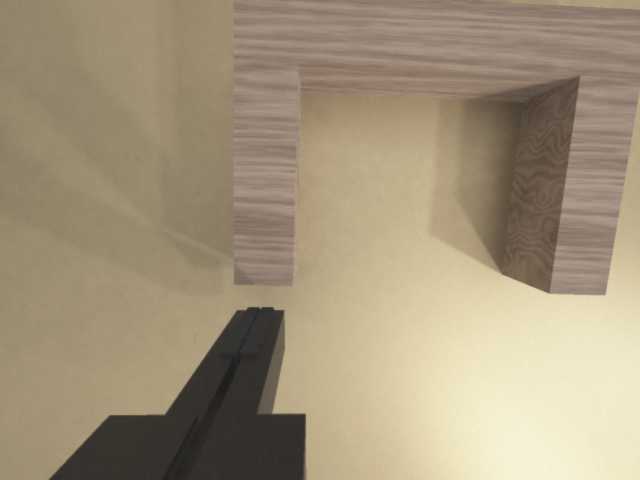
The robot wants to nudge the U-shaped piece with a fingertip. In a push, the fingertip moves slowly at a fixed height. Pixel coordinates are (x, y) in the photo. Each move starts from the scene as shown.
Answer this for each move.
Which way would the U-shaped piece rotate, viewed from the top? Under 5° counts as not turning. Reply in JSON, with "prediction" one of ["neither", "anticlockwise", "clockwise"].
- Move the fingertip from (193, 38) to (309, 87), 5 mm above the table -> {"prediction": "neither"}
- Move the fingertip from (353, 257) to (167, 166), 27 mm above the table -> {"prediction": "clockwise"}
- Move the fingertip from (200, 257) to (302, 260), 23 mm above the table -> {"prediction": "anticlockwise"}
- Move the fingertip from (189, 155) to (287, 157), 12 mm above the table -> {"prediction": "neither"}
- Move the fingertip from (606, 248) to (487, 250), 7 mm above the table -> {"prediction": "clockwise"}
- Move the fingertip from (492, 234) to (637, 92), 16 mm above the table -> {"prediction": "anticlockwise"}
